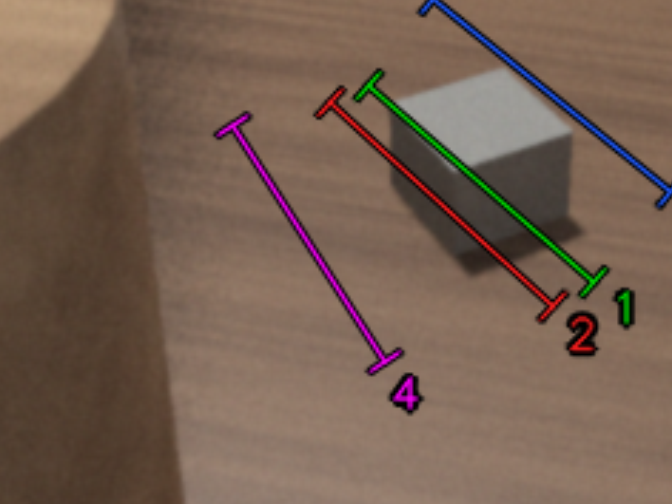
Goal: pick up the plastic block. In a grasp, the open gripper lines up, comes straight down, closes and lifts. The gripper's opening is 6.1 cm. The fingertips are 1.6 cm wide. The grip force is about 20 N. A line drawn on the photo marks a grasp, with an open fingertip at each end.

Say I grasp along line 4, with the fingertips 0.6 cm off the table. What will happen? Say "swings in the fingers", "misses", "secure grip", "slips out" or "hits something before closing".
misses
